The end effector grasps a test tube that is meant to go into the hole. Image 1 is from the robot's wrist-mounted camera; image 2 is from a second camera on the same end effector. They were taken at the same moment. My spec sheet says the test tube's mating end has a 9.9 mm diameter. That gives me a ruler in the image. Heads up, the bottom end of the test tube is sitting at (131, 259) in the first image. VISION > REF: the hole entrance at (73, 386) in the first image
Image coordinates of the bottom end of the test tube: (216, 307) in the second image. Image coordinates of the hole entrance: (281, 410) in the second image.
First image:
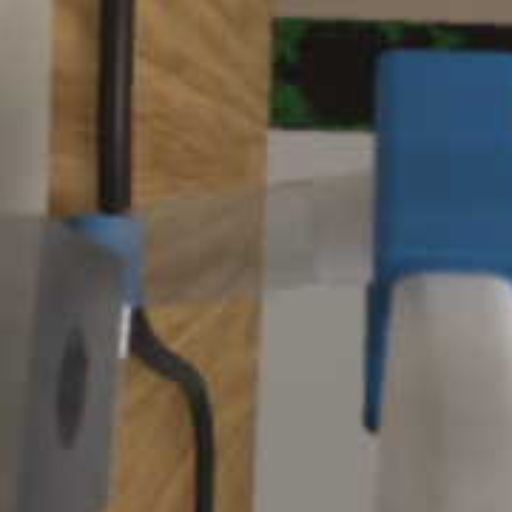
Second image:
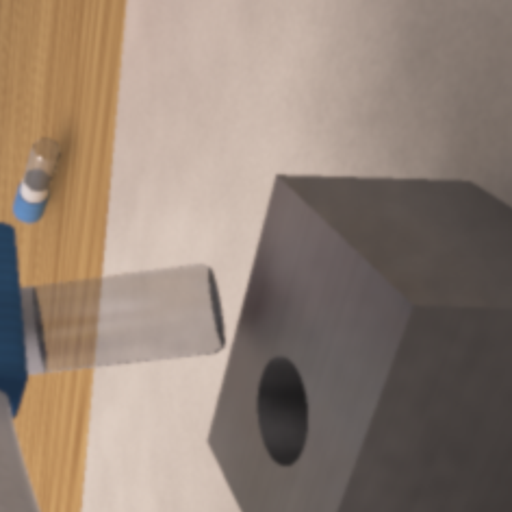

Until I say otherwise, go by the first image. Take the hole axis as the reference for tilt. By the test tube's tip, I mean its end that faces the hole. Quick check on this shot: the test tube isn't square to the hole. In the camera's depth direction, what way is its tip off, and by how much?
Away from the camera, 16°

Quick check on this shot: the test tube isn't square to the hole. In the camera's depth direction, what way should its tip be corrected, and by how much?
Toward the camera, 16°

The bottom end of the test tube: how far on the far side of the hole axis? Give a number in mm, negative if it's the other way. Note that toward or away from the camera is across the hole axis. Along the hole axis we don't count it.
5.0

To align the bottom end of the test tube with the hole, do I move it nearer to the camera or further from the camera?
nearer

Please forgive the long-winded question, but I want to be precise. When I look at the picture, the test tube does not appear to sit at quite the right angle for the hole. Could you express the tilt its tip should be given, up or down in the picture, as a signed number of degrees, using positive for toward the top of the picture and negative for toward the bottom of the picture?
+8°

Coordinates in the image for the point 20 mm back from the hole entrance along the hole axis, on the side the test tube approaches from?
(299, 394)

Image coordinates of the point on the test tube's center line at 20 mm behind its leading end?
(333, 230)

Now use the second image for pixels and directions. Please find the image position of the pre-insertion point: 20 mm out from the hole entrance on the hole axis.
(77, 403)

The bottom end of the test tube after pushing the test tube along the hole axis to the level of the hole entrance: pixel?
(248, 308)

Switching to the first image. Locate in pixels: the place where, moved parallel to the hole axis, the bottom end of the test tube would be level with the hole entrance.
(95, 257)

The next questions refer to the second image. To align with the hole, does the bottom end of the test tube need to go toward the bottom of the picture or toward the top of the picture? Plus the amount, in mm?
down, 10.3 mm

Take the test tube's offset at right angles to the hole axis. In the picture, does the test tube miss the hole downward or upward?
It misses upward in the picture.
